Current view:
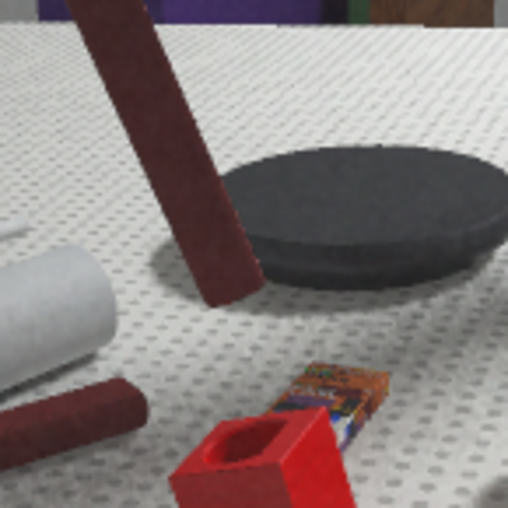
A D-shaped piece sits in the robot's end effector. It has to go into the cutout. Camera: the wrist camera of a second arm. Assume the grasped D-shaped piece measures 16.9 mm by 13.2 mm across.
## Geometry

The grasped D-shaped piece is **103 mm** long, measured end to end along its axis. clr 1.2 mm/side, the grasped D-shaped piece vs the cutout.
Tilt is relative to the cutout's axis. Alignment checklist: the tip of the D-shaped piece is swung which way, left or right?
right
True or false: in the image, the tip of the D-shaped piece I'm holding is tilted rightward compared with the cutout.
True
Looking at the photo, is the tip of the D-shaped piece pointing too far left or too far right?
It's pointing too far right.
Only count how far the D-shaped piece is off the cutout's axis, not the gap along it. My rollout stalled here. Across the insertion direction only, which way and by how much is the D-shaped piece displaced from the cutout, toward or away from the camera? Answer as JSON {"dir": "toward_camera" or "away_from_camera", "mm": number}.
{"dir": "away_from_camera", "mm": 5.3}
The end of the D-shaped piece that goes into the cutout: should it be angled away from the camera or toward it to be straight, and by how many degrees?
Away from the camera, 3°
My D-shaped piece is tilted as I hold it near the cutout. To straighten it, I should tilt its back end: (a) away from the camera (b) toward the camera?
b
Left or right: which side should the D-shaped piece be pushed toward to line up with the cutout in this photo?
left
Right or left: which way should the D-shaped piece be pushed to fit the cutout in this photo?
It should be pushed to the left.
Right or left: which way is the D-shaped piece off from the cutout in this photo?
It's off to the right.
